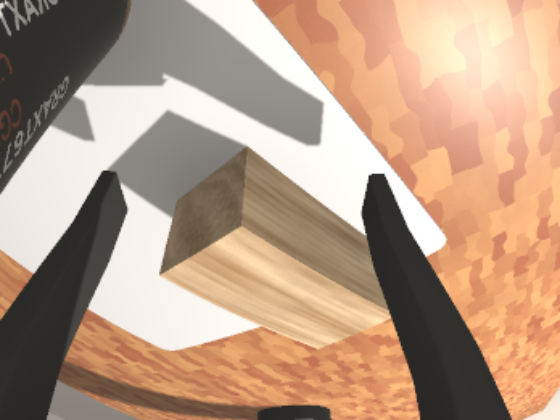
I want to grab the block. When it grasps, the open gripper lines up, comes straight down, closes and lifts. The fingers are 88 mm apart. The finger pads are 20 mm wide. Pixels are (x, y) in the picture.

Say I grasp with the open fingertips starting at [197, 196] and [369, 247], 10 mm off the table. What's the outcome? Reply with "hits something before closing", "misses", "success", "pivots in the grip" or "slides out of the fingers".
hits something before closing
